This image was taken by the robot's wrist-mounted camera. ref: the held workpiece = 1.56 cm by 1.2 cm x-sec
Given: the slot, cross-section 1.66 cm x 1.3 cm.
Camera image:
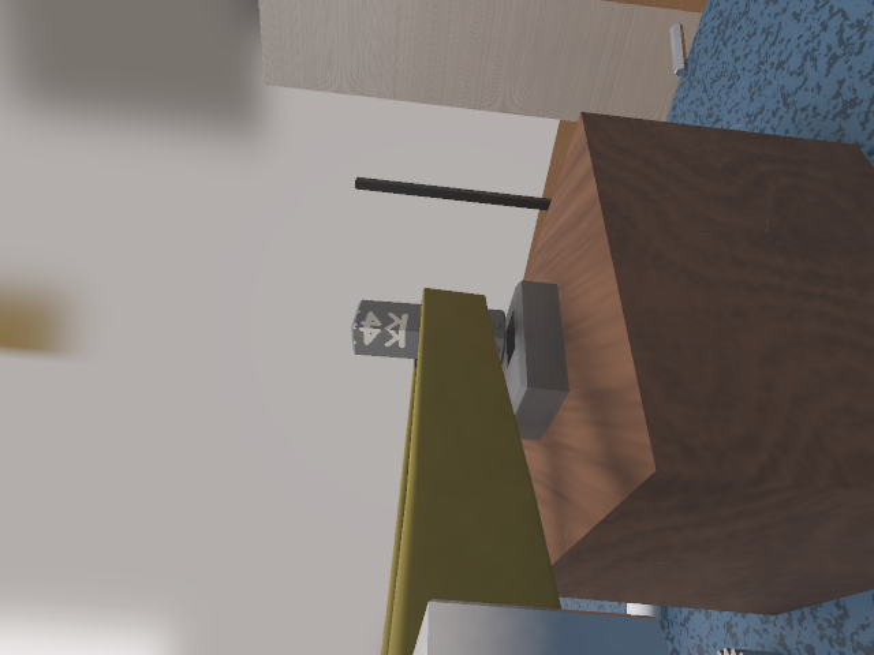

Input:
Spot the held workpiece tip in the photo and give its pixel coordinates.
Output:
[504, 337]
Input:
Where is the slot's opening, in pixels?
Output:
[510, 338]
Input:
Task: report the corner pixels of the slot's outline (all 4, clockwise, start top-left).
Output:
[513, 308], [515, 347], [507, 369], [506, 330]
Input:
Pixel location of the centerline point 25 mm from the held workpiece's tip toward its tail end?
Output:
[431, 332]
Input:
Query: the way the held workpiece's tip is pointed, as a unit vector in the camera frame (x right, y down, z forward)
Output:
[1.00, 0.08, -0.04]
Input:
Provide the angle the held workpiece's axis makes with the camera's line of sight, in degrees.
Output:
84.7
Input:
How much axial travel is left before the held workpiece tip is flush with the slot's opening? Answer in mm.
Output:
2.2 mm
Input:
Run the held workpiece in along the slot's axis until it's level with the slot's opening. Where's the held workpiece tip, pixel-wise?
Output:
[510, 338]
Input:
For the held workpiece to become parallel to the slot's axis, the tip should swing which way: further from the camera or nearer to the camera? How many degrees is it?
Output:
4.3° further
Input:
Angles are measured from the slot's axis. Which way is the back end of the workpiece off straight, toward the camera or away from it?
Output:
Away from the camera, by 4.3°.
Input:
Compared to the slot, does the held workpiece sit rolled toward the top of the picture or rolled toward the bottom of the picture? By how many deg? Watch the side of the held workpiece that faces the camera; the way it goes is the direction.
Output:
13.8° up
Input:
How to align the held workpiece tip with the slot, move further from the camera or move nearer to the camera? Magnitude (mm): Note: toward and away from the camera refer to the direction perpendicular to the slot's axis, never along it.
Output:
Unclear from this view: probably between 9.0 mm nearer and 2.0 mm further. A closer look or another angle would help.
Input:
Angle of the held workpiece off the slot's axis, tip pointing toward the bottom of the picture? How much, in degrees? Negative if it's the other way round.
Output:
-1.5
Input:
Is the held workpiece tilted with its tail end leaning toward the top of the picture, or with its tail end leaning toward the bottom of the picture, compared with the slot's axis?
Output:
down
